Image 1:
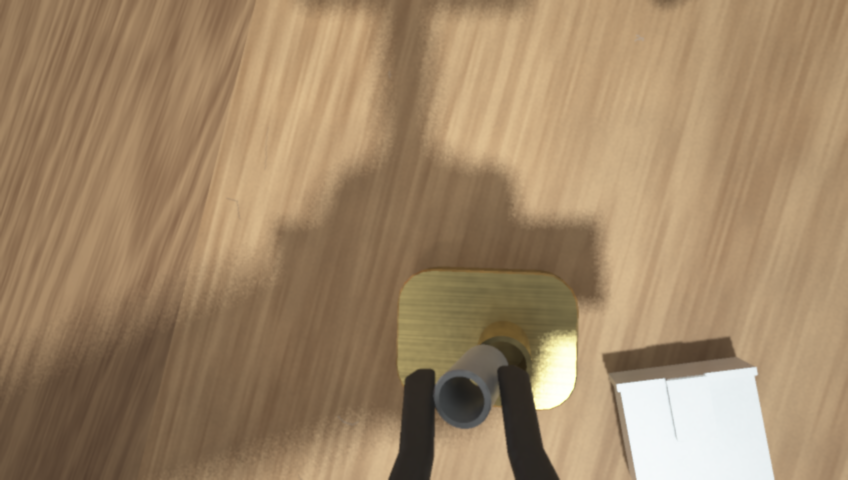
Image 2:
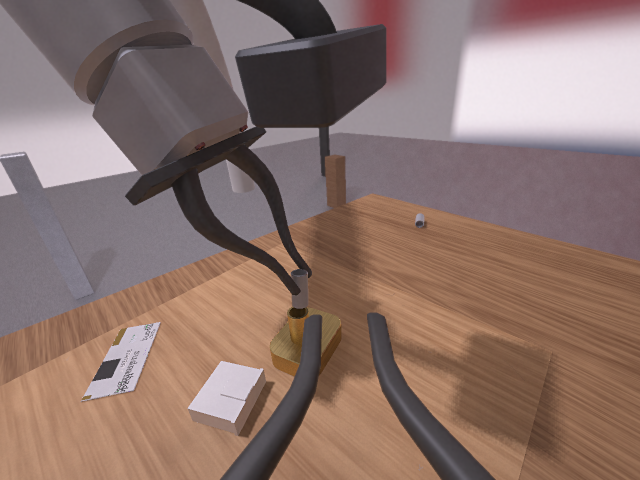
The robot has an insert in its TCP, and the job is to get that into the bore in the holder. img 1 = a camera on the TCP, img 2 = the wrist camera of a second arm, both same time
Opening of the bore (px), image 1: (502, 365)
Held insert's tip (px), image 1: (484, 368)
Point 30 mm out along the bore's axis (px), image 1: (498, 409)
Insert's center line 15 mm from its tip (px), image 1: (470, 388)
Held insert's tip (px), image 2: (300, 303)
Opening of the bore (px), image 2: (297, 311)
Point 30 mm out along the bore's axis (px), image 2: (293, 272)
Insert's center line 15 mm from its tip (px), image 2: (299, 283)
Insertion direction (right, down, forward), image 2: [0.06, 0.89, 0.45]
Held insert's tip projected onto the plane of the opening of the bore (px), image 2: (300, 308)
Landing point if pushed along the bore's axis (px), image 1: (485, 365)

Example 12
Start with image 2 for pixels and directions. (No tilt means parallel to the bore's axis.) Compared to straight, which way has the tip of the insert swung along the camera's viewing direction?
Toward the camera

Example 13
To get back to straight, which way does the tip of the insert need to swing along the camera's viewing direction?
Away from the camera

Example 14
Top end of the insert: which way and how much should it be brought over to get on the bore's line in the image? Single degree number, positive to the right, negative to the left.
-4°

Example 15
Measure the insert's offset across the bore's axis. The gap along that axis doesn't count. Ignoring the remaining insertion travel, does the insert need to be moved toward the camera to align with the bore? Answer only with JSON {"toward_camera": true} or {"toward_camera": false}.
{"toward_camera": true}

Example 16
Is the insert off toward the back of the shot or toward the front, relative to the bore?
Toward the back

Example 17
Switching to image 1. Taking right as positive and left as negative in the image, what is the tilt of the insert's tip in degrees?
7°

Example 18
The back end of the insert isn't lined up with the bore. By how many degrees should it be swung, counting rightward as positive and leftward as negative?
+7°
